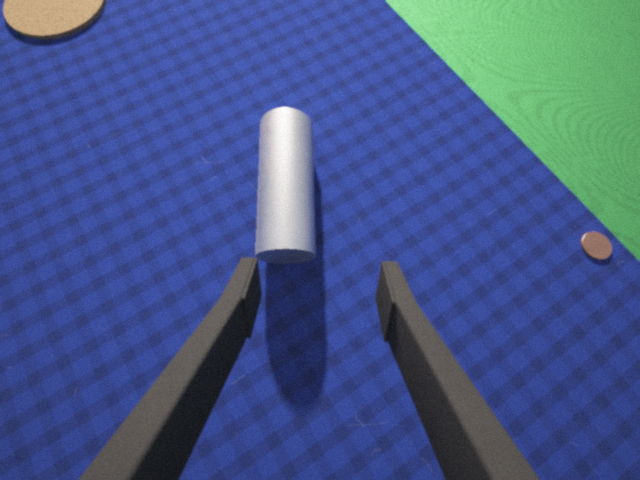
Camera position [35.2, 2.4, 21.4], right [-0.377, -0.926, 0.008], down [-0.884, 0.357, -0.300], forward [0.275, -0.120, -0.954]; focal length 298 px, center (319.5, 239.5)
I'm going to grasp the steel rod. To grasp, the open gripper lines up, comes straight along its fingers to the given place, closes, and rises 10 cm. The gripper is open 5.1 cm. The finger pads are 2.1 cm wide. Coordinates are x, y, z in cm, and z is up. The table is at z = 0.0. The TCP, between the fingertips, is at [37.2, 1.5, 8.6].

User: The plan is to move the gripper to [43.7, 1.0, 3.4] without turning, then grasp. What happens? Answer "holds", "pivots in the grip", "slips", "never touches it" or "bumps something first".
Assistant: slips
